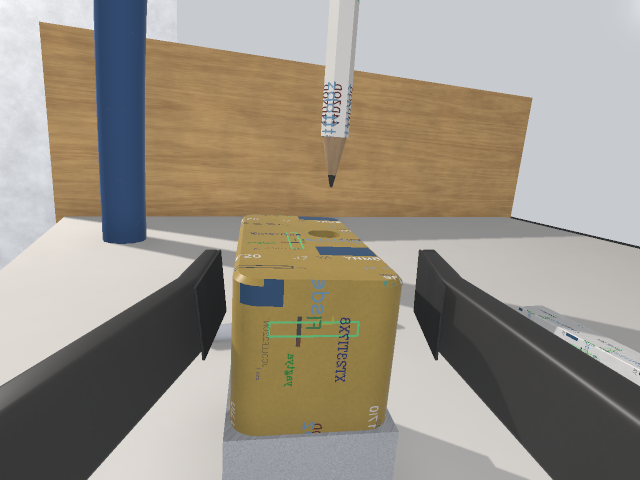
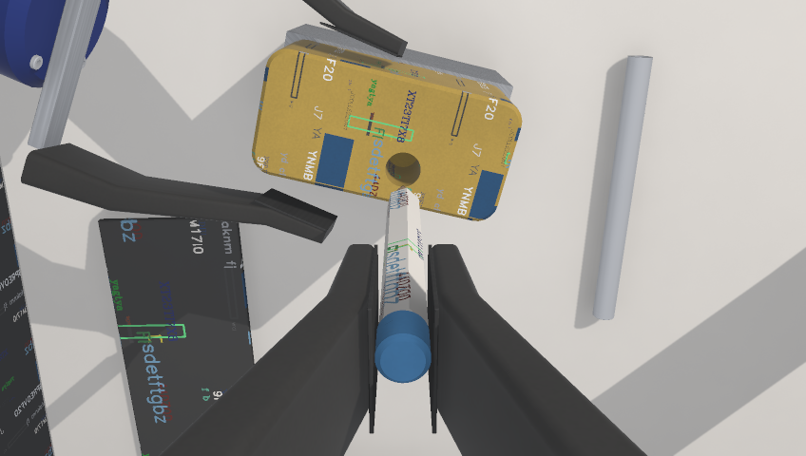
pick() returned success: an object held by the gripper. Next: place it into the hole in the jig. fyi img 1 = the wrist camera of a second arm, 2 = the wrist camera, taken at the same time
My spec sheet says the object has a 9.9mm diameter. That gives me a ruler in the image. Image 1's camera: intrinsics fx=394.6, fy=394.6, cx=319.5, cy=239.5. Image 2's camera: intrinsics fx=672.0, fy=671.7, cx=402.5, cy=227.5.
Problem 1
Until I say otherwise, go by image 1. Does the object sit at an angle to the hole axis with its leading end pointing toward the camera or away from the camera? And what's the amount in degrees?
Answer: Away, 0.1°
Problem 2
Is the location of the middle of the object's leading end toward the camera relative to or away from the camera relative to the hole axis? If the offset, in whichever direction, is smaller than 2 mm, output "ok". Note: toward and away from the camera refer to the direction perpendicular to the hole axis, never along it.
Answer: ok
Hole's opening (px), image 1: (324, 233)
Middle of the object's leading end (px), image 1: (331, 187)
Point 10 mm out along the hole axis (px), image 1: (326, 207)
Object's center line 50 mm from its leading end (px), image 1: (342, 35)
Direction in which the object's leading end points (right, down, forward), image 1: [-0.07, 0.97, 0.23]
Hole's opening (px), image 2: (403, 169)
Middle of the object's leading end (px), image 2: (403, 186)
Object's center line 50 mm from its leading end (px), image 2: (403, 241)
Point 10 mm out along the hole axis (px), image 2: (403, 177)
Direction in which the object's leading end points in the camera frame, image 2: [0.00, -0.34, 0.94]
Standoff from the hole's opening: 17 mm
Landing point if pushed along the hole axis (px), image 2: (403, 172)
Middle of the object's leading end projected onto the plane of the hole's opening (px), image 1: (327, 233)
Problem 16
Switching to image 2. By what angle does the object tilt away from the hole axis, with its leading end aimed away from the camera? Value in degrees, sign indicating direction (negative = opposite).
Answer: 0.2
